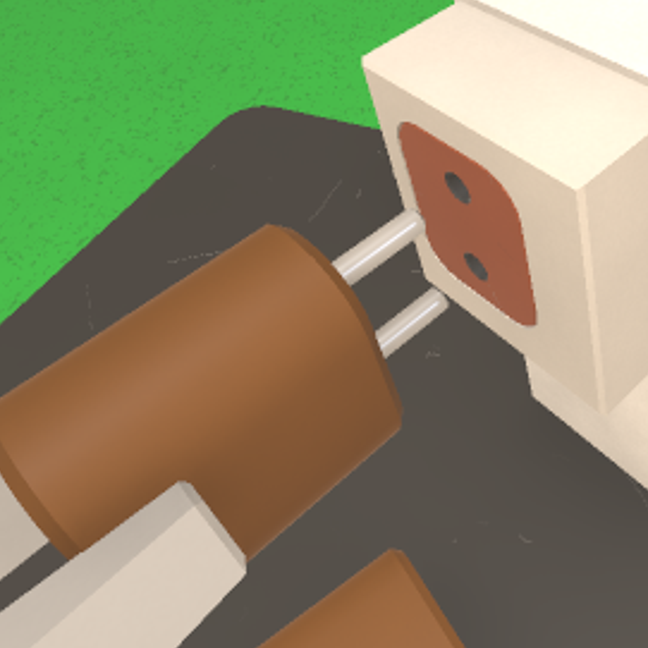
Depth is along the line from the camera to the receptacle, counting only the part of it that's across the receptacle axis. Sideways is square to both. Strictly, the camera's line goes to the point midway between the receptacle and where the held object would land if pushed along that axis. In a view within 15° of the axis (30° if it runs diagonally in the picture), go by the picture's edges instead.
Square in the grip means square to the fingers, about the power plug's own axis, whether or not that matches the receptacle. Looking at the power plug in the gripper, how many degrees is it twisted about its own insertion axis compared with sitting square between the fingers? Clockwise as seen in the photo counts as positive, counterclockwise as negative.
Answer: 21°
